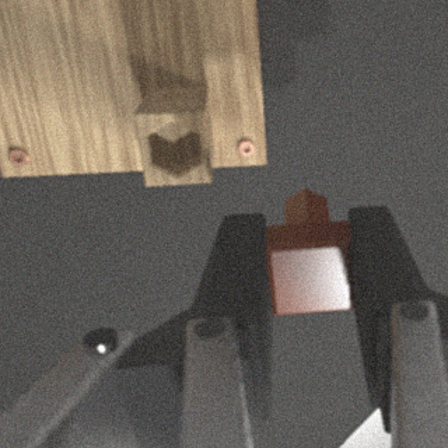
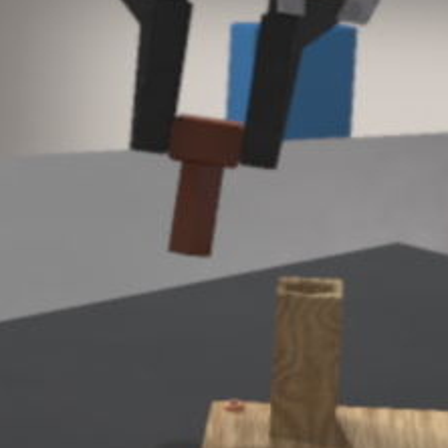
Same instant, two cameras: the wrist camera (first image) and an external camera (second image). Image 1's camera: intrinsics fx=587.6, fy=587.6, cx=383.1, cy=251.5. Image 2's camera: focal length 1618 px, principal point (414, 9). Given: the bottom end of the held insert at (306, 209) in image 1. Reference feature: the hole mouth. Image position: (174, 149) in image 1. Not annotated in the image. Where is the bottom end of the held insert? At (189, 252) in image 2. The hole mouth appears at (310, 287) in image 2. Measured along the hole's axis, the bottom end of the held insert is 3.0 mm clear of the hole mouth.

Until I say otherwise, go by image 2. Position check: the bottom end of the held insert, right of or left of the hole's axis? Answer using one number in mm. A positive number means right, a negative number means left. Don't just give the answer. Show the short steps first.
Tip at (189, 252), hole at (310, 287)
Gap along the axis ≈ 3.0 mm
Pushed straight in, it lands at (189, 264)
Its miss has a component of 122.5 px left
Scale that way ≈ 4.2 px/mm
Offset = 122.5 / 4.2 = 29.2 mm
=> -29.2
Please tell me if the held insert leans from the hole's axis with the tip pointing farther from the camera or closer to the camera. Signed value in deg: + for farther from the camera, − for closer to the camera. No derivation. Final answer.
-5
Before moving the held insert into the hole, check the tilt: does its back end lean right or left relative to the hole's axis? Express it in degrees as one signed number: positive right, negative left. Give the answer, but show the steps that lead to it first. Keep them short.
Tip at (189, 252)
30 mm back along its center line: (208, 130)
If it were straight, that would be at (196, 130)
The difference has a component of 11.7 px right
At about 4.15 px/mm, that's 11.7 / 4.15 = 2.8 mm
Its back end leans asin(2.8 / 30) = 5° that way, so its tip points left
=> 5
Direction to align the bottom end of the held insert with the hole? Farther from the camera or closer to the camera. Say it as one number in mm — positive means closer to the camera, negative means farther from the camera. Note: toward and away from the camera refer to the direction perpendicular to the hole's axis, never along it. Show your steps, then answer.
Image 2: tip at (189, 252), hole at (310, 287)
Image 1: tip at (306, 209), hole at (174, 149)
Let g be the gap along the axis, d the offset away from image 2's camera, and s the offset to the right in image 2
s ≈ -29.2 mm
In image 2 it looks 6.8 mm out along the axis: 0.97 g + 0.25 d + 0.01 s = 6.8
In image 1 it looks 4.2 mm out along the axis: 0.27 g + 0.88 d + 0.39 s = 4.2
Solving: g = 3.0 mm, d = 16.8 mm
=> 16.8
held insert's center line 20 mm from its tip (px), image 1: (309, 249)
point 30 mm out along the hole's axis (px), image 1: (161, 191)
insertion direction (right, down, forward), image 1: [-0.23, -0.42, 0.88]
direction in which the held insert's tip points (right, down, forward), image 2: [-0.15, 0.99, -0.02]
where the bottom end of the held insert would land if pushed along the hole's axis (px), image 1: (305, 205)
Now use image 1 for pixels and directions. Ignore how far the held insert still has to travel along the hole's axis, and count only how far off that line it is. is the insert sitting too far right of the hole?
yes
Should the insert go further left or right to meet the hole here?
left
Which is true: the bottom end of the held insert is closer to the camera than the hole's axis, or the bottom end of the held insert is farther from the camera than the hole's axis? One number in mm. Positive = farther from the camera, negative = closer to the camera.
15.8
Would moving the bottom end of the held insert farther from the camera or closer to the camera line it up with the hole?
closer
